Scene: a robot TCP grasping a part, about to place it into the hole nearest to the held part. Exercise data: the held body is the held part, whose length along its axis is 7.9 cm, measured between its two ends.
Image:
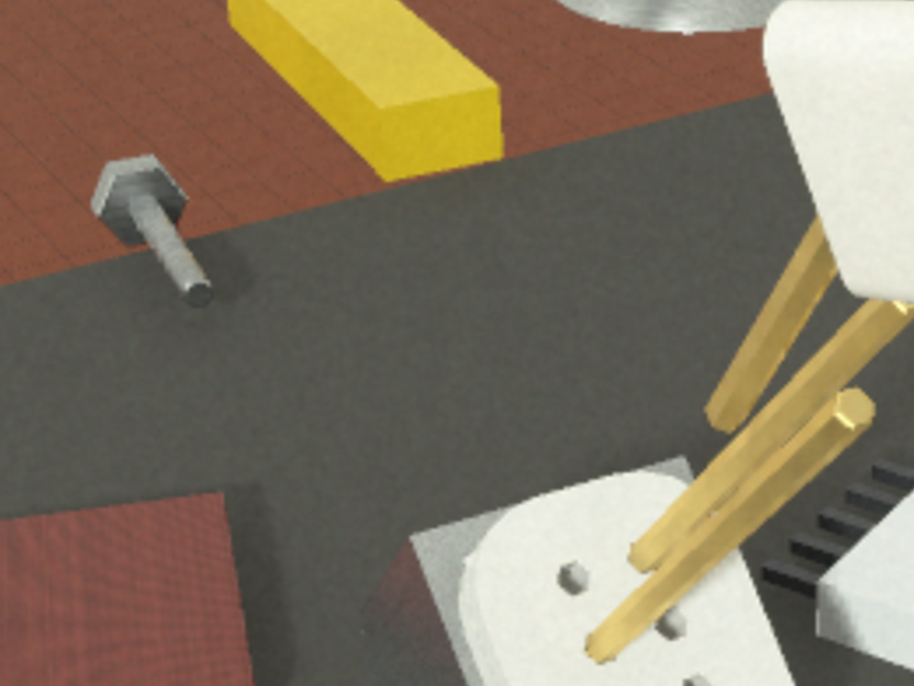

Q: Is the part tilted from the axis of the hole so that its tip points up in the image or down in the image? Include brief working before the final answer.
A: Tip at (724, 416)
20 mm back along its center line: (787, 310)
If it were straight, that would be at (801, 331)
The difference has a component of 20.3 px up in the image
At about 10.69 px/mm, that's 20.3 / 10.69 = 1.9 mm
Its rear end leans asin(1.9 / 20) = 5° that way, so its tip points down in the image
Answer: Down

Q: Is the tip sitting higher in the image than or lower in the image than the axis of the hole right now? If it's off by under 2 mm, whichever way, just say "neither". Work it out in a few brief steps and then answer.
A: Tip at (724, 416), hole at (574, 578)
Gap along the axis ≈ 50.2 mm
Pushed straight in, it lands at (577, 574)
Its miss has a component of 3.8 px up in the image
Scale that way ≈ 8.28 px/mm
Offset = 3.8 / 8.28 = 0.5 mm
Answer: neither
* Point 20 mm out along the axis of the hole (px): (626, 522)
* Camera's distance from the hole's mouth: 25.7 cm
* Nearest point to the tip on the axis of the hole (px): (721, 420)
